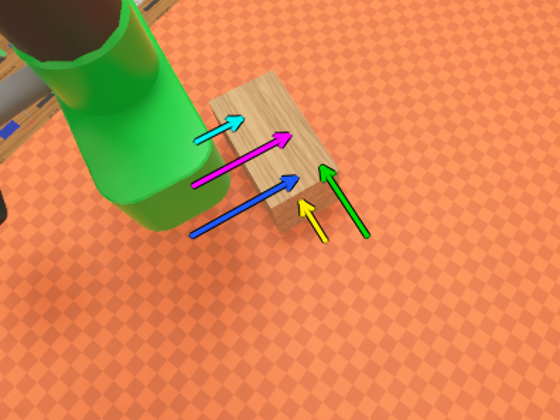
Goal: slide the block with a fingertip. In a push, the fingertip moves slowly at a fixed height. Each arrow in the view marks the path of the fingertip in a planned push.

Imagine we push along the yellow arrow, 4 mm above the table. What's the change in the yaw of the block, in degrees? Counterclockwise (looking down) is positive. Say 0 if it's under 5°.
0
